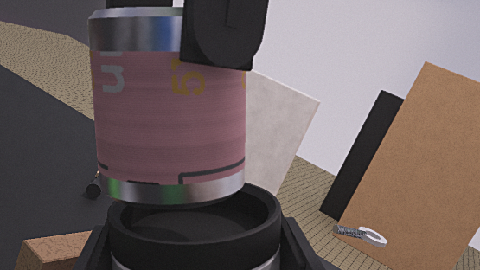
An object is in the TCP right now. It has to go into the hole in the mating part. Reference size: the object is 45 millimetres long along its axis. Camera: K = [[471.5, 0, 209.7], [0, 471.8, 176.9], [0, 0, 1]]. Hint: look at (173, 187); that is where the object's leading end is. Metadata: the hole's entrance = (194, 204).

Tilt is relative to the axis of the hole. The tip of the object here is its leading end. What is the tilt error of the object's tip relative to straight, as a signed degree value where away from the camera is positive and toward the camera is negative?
-2°
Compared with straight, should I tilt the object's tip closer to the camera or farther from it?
Farther from the camera.
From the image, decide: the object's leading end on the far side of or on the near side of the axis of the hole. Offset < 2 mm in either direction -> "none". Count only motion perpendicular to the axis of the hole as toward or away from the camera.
Near side
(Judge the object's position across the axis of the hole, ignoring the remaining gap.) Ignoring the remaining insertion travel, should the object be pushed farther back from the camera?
Yes.
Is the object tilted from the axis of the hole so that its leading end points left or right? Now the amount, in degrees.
Left, 1 degree
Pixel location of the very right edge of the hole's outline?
(267, 200)
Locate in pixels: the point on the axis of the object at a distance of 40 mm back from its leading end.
(168, 34)
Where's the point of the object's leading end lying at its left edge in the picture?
(108, 189)
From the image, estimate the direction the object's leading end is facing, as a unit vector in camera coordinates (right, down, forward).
[0.00, 0.96, 0.28]
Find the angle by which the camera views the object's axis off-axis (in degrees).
73 degrees
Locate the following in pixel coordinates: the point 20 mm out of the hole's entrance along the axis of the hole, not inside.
(191, 135)
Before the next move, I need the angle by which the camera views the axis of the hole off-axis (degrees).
68 degrees
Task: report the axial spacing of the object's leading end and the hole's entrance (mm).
6.4 mm
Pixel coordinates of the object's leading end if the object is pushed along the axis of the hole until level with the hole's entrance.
(174, 209)
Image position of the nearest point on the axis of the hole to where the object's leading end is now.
(193, 182)
